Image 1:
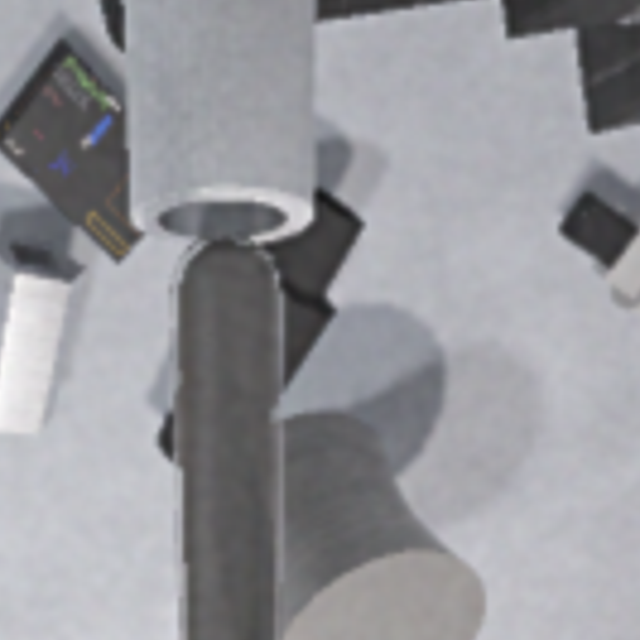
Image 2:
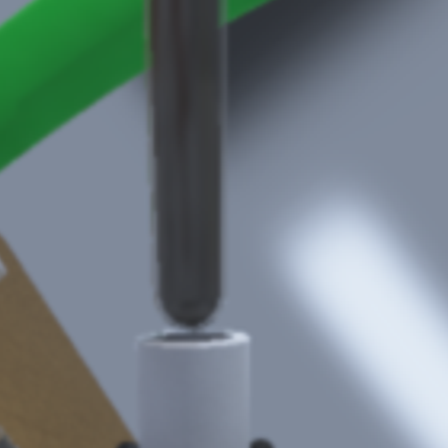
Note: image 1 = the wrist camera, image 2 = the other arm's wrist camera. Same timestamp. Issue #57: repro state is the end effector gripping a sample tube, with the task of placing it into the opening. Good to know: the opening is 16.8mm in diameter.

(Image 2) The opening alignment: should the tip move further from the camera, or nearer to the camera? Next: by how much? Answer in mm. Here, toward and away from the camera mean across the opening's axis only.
Further, 0.3 mm
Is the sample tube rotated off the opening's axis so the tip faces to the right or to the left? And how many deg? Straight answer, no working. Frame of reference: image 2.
0°
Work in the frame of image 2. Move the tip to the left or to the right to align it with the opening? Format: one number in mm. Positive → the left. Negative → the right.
-0.4
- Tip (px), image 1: (223, 234)
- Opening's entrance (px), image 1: (222, 220)
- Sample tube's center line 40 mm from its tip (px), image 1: (228, 553)
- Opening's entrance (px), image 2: (192, 336)
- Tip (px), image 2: (190, 329)
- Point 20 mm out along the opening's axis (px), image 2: (190, 233)
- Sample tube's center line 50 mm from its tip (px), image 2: (185, 49)
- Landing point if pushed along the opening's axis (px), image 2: (190, 337)
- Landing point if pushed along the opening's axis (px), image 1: (223, 221)
